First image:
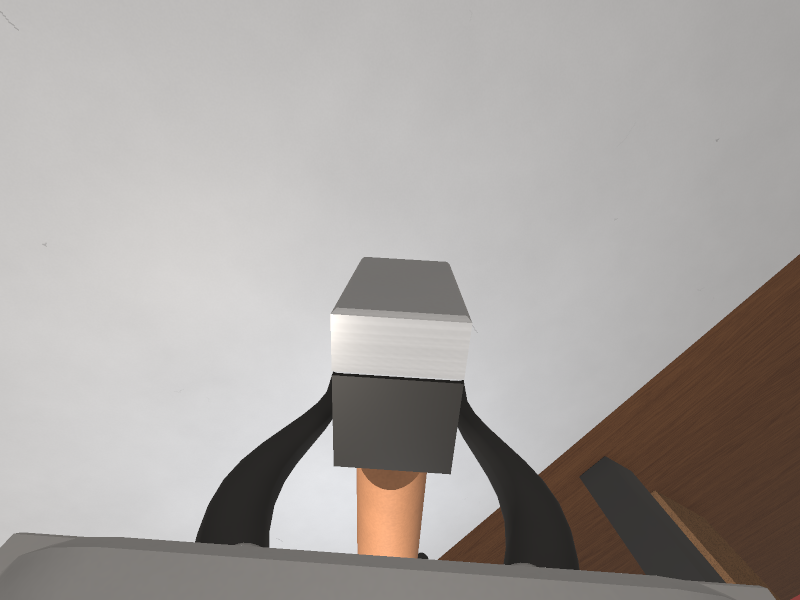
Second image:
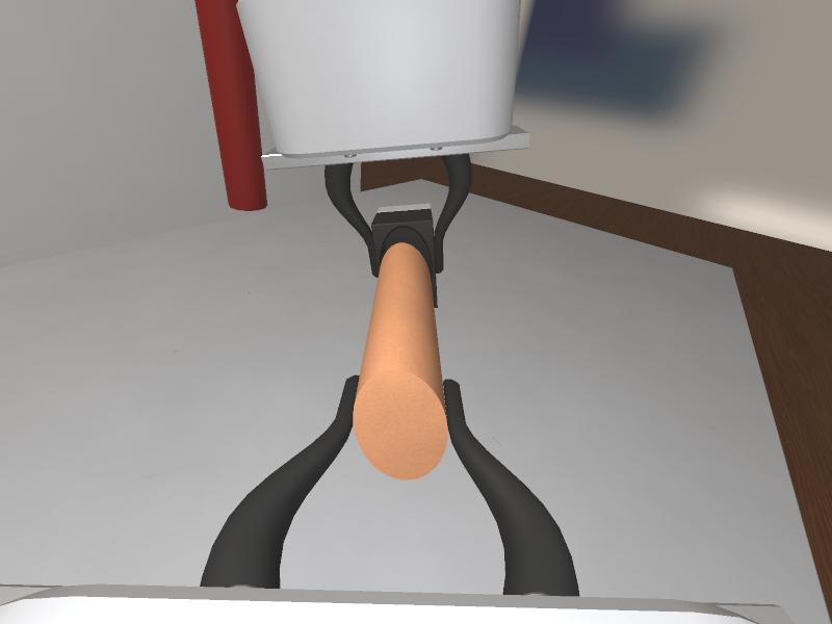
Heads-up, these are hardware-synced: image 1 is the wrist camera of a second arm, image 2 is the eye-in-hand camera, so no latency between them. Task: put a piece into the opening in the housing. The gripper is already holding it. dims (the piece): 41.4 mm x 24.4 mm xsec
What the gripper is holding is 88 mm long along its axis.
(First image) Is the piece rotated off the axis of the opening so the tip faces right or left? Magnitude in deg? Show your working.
Tip at (393, 434)
50 mm back along its center line: (389, 529)
If it were straight, that would be at (387, 535)
The difference has a component of 1.0 px right
At about 2.55 px/mm, that's 1.0 / 2.55 = 0.4 mm
Its tail end leans asin(0.4 / 50) = 0° that way
Answer: 0 degrees

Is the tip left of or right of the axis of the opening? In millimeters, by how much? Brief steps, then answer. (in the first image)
Tip at (393, 434), opening at (396, 410)
Gap along the axis ≈ 12.3 mm
Pushed straight in, it lands at (395, 403)
Its miss has a component of 0.8 px left
Scale that way ≈ 3.14 px/mm
Offset = 0.8 / 3.14 = 0.3 mm
Answer: left, 0.3 mm

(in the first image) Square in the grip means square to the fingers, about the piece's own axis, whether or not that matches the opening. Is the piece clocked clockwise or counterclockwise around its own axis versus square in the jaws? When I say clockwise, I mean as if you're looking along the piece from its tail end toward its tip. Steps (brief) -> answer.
Across its tip, its midline runs from (358, 431) to (429, 436)
Square in the fingers, that would run from (357, 435) to (429, 432)
So it's rolled about 9° counterclockwise
Answer: counterclockwise

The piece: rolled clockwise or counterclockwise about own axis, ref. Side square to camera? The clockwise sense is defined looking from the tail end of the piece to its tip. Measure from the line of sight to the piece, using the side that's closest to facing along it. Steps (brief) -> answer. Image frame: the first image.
Across its tip, its midline runs from (358, 431) to (429, 436)
Square to the camera, that would run from (357, 432) to (429, 435)
So it's rolled about 2° counterclockwise
Answer: counterclockwise

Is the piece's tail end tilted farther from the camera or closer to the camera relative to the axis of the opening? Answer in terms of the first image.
farther

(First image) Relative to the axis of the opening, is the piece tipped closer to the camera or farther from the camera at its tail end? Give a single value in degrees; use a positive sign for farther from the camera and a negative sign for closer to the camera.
3

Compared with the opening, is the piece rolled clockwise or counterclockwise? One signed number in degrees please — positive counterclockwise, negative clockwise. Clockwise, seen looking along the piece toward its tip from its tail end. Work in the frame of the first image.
1

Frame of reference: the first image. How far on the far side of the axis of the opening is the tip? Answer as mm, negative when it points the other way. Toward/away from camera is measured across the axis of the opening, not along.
3.2

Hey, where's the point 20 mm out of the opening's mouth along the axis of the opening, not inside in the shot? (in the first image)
(393, 459)

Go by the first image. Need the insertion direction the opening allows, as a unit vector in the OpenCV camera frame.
[0.05, -0.93, -0.36]

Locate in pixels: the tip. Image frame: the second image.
(405, 284)

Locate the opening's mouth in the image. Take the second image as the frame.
(406, 268)

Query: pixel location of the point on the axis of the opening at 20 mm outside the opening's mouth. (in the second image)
(405, 284)

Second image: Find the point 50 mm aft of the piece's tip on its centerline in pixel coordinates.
(403, 346)

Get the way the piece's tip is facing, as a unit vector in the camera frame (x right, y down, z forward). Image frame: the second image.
[-0.01, -0.50, 0.86]

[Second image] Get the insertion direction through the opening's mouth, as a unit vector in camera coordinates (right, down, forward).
[0.00, -0.46, 0.89]

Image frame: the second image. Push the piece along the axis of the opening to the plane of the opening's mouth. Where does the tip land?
(406, 274)
